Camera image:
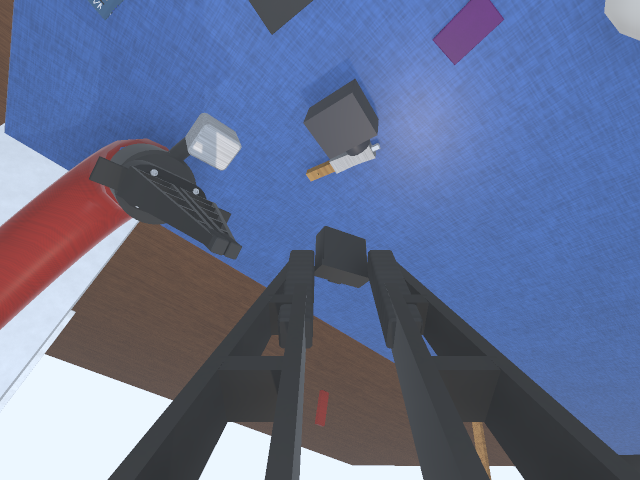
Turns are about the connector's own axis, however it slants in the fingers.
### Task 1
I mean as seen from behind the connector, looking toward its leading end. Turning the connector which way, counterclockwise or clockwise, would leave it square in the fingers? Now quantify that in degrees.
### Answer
27 degrees counterclockwise
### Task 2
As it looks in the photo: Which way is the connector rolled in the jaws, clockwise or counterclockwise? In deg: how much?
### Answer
27 degrees clockwise
